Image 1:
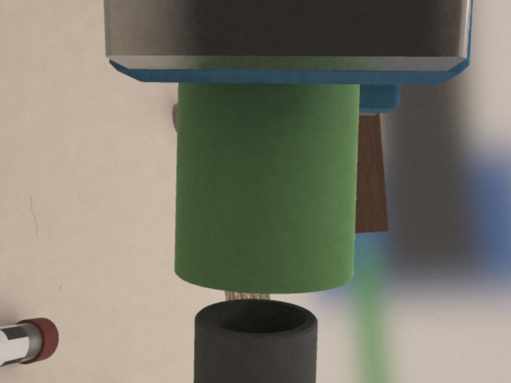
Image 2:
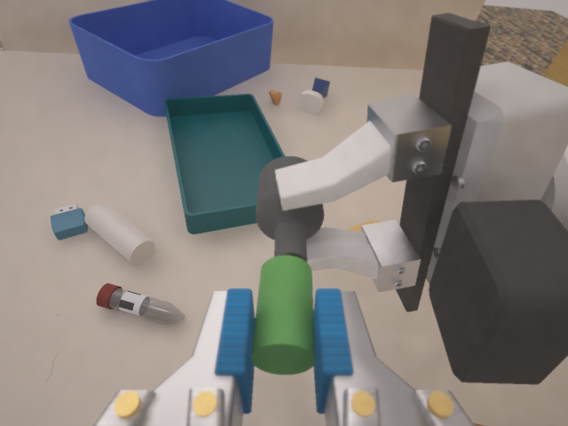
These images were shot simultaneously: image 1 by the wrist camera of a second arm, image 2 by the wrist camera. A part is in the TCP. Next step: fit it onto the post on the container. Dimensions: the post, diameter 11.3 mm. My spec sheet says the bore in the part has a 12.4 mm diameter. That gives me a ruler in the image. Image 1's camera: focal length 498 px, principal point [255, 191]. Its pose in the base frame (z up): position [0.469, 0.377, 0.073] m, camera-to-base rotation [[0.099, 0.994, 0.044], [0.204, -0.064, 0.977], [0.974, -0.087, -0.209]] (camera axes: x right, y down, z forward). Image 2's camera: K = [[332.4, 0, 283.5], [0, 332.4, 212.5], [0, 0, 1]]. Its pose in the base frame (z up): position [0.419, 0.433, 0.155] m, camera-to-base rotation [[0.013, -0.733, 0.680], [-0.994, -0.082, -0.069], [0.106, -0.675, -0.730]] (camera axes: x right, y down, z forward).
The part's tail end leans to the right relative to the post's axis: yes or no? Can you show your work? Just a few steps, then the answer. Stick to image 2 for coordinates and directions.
Leading end at [286, 272]
20 mm back along its center line: [284, 327]
If it were straight, that would be at [286, 327]
The difference has a component of 2.5 px to the left
At about 3.56 px/mm, that's 2.5 / 3.56 = 0.7 mm
Its tail end leans asin(0.7 / 20) = 2° that way, so its leading end points to the right
Final answer: No
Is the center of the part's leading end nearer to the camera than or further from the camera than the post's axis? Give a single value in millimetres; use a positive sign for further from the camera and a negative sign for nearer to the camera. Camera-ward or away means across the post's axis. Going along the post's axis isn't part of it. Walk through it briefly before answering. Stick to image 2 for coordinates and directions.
Image 2: leading end at [286, 272], post at [290, 264]
Image 1: leading end at [263, 273], post at [256, 315]
Let g be the gap along the axis, d the offset away from image 2's camera, and s the offset to the right in image 2
s ≈ -1.5 mm
In image 2 it looks 2.4 mm out along the axis: 0.75 g + 0.66 d + 0.01 s = 2.4
In image 1 it looks 0.6 mm across the axis (right is positive): -1.0 d - 0.07 s = 0.6
Solving: g = 3.7 mm, d = -0.5 mm
Final answer: -0.5
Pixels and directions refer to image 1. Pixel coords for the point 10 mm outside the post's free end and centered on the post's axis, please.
[259, 208]
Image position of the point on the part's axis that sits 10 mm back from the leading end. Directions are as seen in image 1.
[266, 168]
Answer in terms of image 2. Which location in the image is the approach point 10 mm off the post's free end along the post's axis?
[291, 288]
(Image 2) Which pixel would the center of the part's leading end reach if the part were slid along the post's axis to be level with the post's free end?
[286, 263]
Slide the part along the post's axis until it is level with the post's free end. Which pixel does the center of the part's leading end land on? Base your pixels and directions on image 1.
[262, 310]
